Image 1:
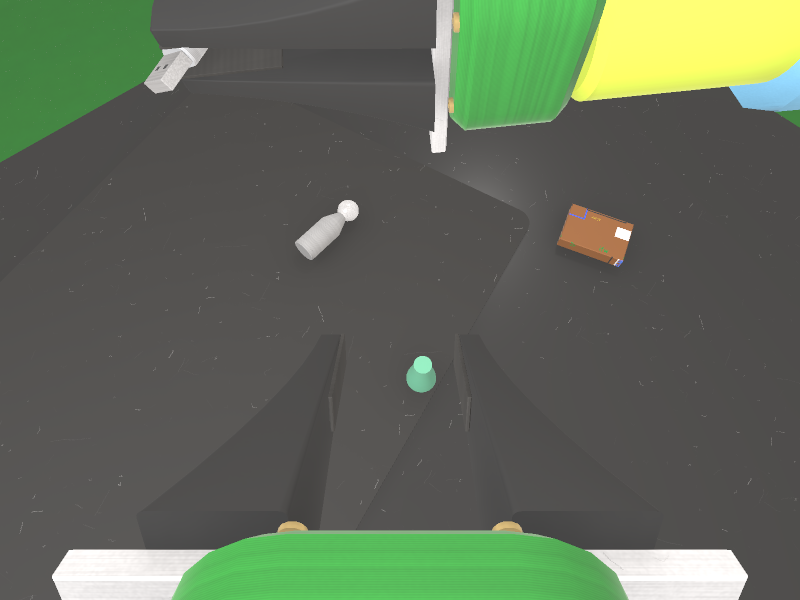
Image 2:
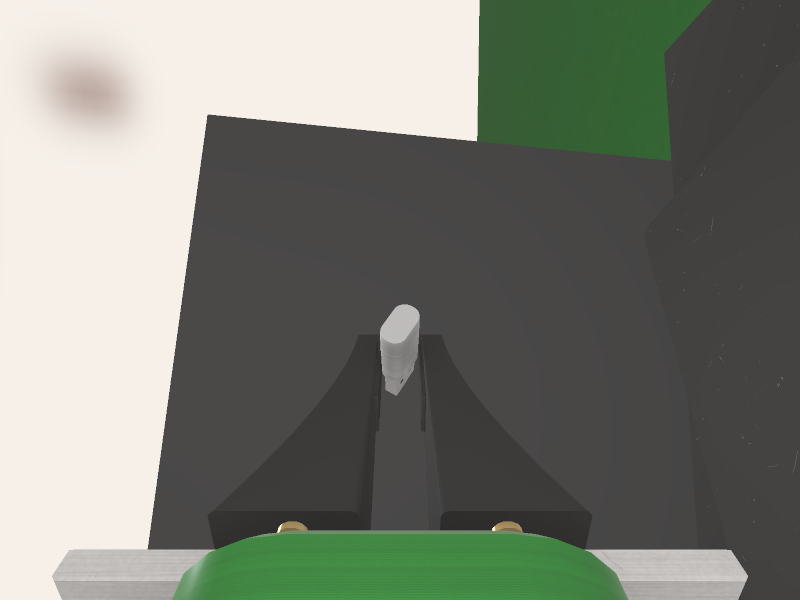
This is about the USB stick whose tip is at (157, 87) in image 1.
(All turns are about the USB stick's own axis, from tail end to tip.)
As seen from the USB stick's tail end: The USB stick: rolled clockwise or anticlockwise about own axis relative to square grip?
clockwise
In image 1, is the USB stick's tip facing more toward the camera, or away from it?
toward
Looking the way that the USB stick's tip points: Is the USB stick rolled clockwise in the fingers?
yes
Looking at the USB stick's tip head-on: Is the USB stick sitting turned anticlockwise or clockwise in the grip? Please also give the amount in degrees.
anticlockwise, 30.9 degrees
